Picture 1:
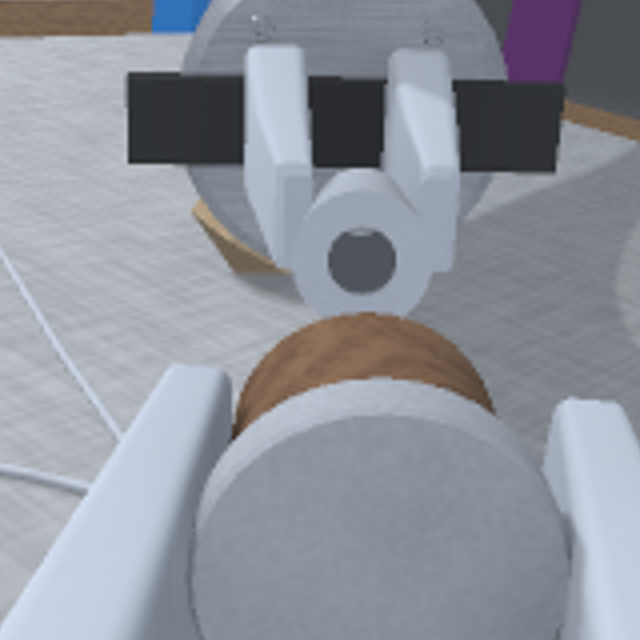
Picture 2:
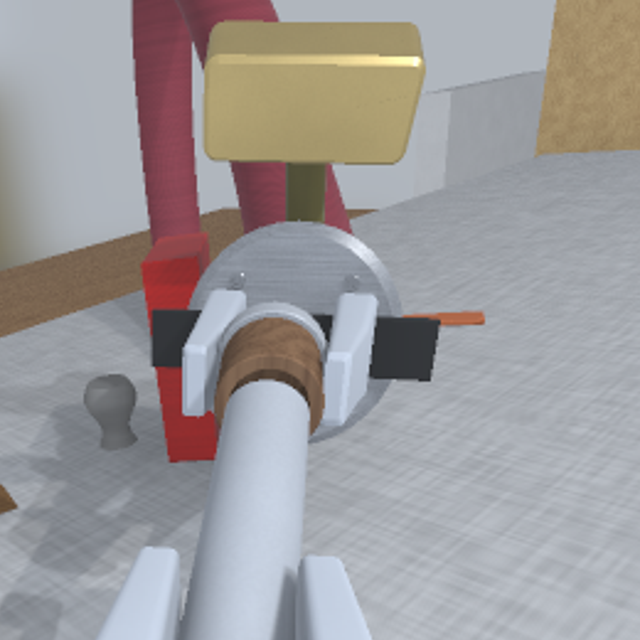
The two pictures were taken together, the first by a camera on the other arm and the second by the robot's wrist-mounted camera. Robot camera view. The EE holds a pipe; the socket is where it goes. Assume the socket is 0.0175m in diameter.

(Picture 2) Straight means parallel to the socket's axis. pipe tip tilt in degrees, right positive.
2.6
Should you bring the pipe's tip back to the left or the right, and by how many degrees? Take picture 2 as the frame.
The left, 2.6°
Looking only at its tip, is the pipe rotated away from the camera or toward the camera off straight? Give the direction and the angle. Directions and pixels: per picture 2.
Toward the camera, 7.5°
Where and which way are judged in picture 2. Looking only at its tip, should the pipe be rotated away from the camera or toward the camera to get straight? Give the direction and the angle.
Away from the camera, 7.5°
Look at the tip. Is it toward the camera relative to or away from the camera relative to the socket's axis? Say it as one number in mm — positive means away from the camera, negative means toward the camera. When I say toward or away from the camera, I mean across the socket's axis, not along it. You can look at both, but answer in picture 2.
-10.3
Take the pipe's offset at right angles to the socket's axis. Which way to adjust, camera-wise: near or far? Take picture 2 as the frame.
Far.
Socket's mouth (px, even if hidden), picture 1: [363, 435]
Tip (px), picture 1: [362, 261]
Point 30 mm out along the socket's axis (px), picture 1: [352, 334]
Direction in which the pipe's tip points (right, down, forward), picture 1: [-0.06, 0.20, -0.98]
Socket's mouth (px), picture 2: [268, 406]
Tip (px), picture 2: [266, 416]
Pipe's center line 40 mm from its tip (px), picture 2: [244, 583]
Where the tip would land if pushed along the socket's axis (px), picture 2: [270, 361]
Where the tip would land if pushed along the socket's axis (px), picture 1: [373, 328]
